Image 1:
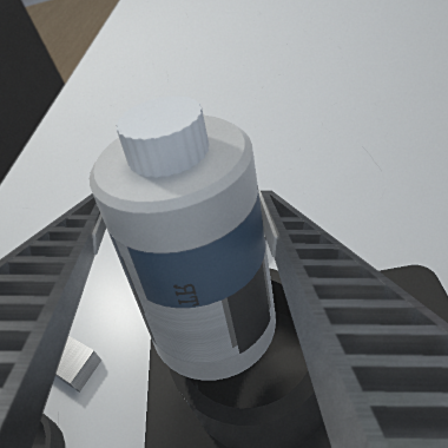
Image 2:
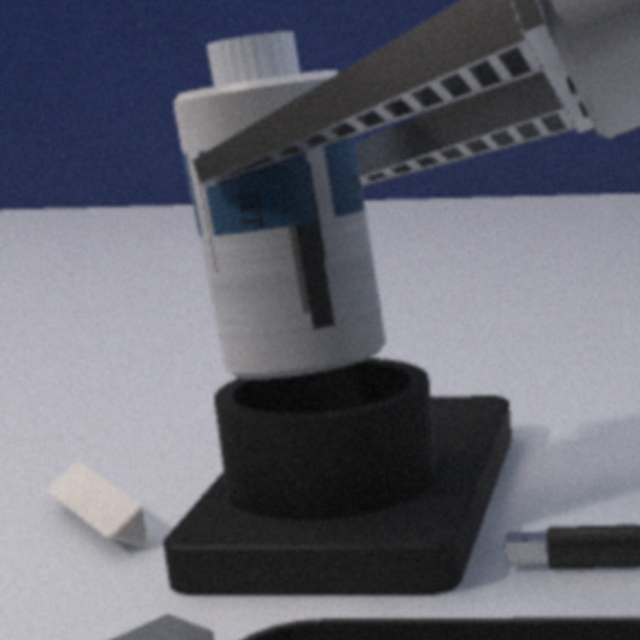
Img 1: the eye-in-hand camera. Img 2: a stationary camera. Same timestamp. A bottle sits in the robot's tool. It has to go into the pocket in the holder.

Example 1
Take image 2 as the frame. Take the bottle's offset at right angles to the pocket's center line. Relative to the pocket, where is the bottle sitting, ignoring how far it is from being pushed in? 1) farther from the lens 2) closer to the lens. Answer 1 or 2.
2
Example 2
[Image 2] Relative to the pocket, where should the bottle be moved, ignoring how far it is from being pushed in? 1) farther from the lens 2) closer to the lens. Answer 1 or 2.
1
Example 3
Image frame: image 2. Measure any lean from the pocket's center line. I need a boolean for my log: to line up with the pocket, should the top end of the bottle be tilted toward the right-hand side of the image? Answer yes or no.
yes
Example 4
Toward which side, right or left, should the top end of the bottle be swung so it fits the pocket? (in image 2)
right
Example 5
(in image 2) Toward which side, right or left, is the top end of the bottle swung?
left
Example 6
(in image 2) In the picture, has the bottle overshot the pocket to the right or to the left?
It has overshot to the left.
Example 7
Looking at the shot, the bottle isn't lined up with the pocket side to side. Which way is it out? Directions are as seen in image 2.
Left
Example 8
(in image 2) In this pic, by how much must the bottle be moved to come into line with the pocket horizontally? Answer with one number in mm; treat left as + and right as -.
-3.6 mm
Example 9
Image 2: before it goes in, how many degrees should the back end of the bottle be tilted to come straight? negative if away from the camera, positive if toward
+6°
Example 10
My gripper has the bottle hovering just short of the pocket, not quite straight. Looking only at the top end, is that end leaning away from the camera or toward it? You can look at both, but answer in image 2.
Away from the camera.
